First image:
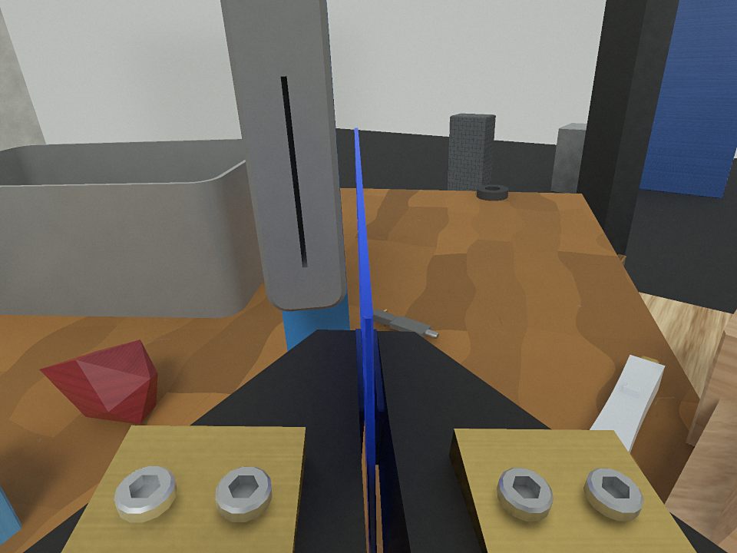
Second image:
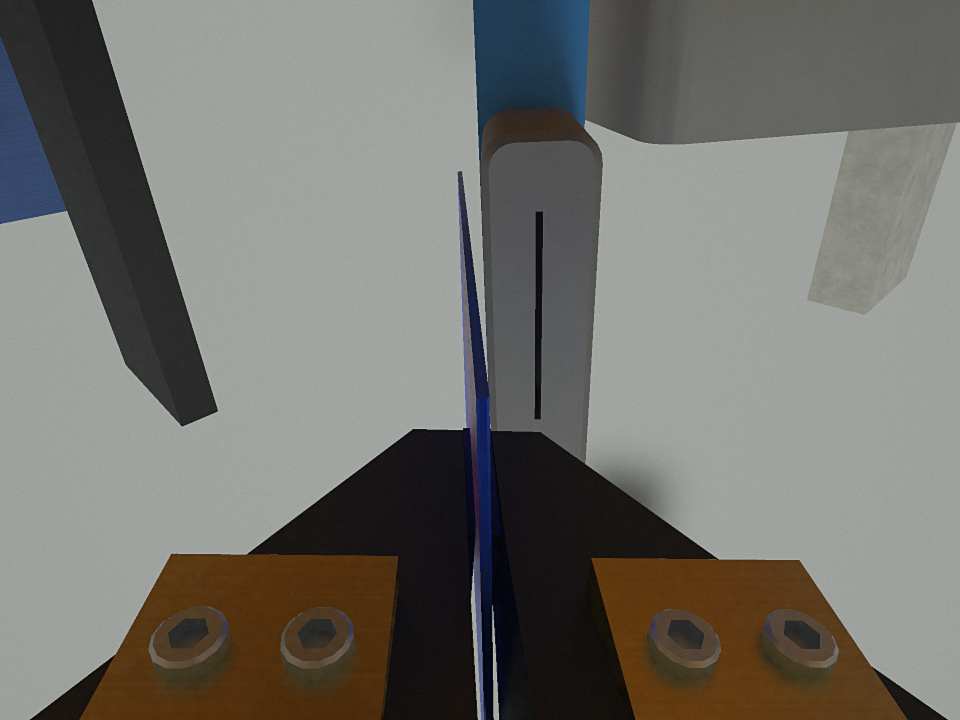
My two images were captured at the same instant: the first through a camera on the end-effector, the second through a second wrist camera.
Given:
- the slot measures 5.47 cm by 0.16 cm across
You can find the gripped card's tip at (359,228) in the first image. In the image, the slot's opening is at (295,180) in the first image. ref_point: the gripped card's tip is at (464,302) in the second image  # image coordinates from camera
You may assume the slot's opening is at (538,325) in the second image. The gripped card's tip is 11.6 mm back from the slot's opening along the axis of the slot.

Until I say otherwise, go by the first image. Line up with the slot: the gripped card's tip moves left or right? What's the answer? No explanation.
left
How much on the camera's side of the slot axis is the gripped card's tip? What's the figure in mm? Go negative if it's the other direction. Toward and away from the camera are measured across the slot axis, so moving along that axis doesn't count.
-11.2
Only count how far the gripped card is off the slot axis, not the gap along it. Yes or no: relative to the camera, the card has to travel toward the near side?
Yes
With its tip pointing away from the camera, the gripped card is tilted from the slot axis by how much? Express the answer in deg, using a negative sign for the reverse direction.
-3
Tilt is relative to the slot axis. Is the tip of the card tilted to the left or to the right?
The tip is tilted to the right.
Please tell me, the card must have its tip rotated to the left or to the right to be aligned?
To the left.
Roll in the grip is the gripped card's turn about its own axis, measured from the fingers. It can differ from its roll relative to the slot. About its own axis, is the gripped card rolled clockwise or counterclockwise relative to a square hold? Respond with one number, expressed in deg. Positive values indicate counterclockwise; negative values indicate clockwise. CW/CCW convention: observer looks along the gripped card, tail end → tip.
+4
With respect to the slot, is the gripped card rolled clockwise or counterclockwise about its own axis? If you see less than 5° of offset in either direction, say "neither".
neither
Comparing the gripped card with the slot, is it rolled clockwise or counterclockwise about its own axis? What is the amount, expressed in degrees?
1° clockwise
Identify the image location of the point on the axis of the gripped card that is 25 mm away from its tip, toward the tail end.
(361,270)
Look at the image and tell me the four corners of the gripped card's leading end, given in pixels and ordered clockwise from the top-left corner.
(354,133), (358,133), (362,307), (359,307)
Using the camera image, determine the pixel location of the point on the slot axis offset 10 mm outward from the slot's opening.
(293,189)
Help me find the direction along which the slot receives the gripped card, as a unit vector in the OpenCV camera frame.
[-0.10, -0.43, 0.90]
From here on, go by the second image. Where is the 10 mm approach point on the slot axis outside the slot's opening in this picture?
(541,344)
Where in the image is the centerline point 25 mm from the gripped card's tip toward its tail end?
(467,354)
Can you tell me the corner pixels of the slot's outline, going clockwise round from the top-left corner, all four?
(535,215), (543,214), (540,416), (534,417)
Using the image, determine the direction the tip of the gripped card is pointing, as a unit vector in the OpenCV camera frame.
[-0.05, -0.45, 0.89]
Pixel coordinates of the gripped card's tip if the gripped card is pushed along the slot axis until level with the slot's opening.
(465,281)
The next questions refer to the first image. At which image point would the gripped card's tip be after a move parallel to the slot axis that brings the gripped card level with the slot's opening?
(356,215)
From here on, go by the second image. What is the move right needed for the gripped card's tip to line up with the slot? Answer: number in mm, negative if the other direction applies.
+16.5
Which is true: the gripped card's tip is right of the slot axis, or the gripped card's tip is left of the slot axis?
left
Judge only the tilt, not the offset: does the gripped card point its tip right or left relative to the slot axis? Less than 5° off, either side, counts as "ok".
ok
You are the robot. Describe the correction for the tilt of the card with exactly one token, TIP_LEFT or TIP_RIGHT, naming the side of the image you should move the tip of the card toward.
TIP_RIGHT
